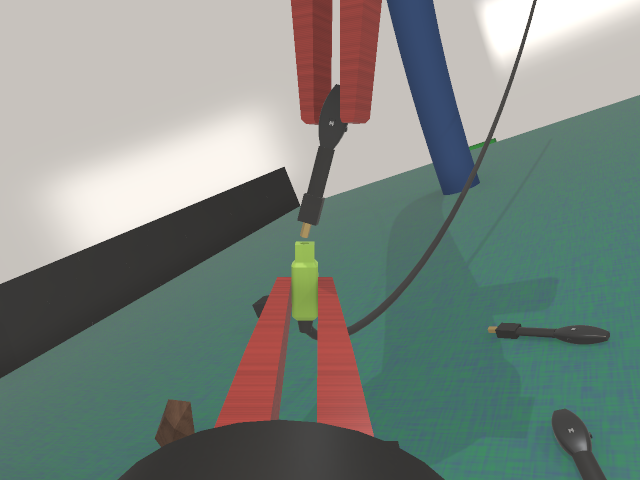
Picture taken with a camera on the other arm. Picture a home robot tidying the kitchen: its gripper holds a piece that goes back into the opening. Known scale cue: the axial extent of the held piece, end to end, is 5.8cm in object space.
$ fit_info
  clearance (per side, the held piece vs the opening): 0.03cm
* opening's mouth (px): (304,243)
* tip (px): (304,236)
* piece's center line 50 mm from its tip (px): (336,109)
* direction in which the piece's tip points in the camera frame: [-0.25, 0.95, 0.20]
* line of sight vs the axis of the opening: 79 degrees
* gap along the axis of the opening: 3.3 mm
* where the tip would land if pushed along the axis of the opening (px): (304,245)
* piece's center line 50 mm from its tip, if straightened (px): (303,104)
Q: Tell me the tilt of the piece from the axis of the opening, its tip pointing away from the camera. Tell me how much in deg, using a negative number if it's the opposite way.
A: 2
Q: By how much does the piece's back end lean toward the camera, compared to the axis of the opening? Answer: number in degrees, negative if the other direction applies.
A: 2
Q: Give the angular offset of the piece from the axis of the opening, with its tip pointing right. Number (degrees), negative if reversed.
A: -14
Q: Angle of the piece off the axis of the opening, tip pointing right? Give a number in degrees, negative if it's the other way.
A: -14
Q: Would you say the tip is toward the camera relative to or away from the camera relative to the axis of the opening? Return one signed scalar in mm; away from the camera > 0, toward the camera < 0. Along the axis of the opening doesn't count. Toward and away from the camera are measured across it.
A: -3.9
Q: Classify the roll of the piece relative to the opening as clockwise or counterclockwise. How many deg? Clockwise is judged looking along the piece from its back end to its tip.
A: Can't tell exactly from this view: probably between 52 degrees clockwise and 2 degrees counterclockwise. I'd look again from closer, or from another side.
